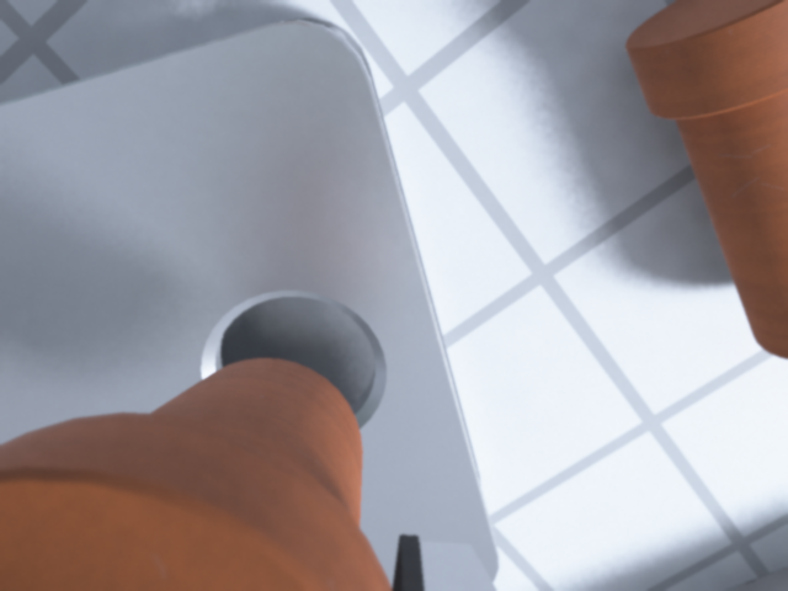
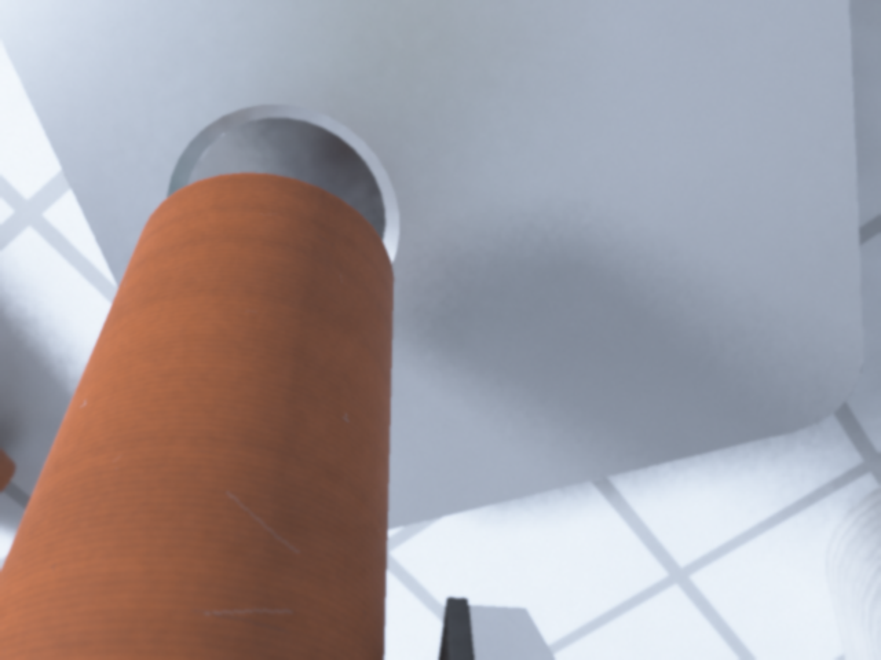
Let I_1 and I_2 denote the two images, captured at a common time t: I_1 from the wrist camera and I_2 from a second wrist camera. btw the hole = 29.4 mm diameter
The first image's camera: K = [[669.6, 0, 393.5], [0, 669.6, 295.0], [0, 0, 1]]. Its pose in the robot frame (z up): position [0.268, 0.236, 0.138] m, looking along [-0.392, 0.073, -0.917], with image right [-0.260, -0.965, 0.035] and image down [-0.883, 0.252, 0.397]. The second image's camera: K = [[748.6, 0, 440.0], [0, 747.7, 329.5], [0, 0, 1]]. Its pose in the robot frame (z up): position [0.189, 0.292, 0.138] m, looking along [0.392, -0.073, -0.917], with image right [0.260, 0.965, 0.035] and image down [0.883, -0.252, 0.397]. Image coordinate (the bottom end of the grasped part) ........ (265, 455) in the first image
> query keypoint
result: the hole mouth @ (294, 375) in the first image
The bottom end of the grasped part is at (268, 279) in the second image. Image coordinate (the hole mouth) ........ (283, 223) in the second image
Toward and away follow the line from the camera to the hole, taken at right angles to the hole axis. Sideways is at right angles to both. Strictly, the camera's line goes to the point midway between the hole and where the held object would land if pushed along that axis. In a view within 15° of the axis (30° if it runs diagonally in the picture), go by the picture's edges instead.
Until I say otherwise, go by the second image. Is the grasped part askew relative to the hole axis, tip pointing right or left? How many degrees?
11° left
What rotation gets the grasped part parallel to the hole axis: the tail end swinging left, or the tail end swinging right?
Left
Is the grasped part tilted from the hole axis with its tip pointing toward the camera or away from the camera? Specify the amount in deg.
19° toward
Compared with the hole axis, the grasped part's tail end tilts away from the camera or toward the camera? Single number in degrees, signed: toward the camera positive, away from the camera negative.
-19
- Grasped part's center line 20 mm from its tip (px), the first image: (239, 501)
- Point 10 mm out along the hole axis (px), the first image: (288, 405)
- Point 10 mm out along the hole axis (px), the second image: (272, 243)
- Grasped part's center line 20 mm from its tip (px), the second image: (241, 415)
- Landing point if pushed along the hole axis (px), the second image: (297, 224)
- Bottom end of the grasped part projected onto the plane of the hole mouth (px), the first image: (283, 374)
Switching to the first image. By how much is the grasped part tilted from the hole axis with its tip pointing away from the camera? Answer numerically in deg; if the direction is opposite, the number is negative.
21
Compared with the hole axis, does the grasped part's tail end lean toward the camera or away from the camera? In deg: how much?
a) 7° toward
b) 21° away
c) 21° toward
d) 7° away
c
